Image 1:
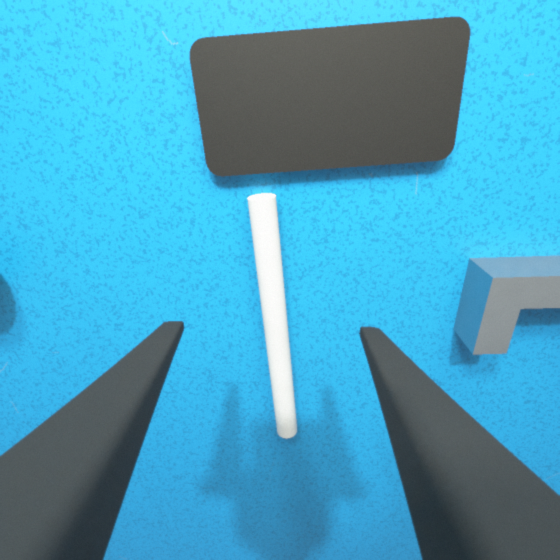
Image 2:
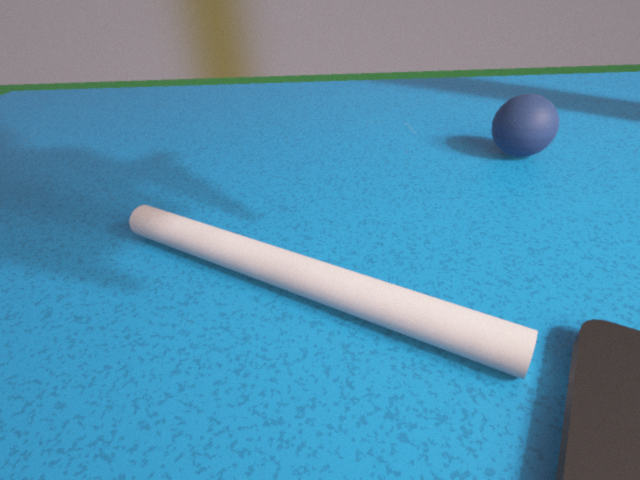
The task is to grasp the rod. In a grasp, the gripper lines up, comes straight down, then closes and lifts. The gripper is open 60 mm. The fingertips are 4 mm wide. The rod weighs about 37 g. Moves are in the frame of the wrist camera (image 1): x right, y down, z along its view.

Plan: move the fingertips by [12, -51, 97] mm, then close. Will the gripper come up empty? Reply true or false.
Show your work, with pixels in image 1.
Open fingertips: [246, 222] and [344, 226]
Their height above the table: 4 mm
Way in: clear.
The fingers overlap it by 13 mm from their tips.
Width at the pads: 16 mm
Once gripped, the pads press on it head-on.
Weight: about 37 g
Center of mass: [276, 333], 79 mm horizontally from the middle of where it's gripped
The pads can hold that.
Answer: false
